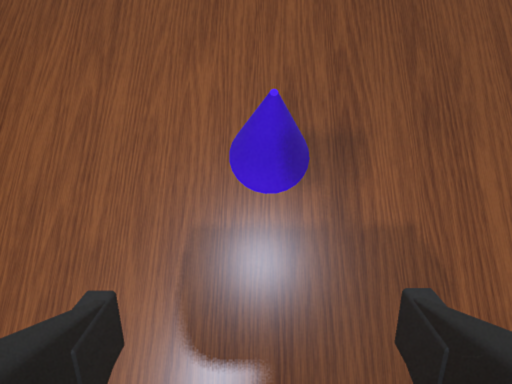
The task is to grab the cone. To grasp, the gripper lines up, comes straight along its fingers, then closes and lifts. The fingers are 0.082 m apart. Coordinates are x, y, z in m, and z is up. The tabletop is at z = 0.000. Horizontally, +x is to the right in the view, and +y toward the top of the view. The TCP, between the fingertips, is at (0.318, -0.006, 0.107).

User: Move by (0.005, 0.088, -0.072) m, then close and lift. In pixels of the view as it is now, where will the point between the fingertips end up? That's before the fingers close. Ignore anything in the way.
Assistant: (267, 148)

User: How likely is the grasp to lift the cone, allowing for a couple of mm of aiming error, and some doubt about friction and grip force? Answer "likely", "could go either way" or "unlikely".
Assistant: likely

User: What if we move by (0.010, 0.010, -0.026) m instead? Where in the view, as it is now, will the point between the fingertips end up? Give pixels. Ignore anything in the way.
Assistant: (284, 283)

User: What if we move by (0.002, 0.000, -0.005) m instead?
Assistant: (264, 316)

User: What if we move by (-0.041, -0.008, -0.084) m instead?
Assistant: (183, 320)

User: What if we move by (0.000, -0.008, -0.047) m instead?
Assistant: (258, 329)
